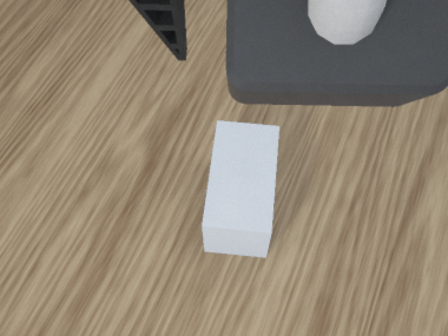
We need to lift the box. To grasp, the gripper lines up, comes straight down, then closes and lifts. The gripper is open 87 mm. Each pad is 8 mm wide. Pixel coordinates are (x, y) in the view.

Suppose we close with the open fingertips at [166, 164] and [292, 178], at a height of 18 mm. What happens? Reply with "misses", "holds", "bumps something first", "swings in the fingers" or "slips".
holds
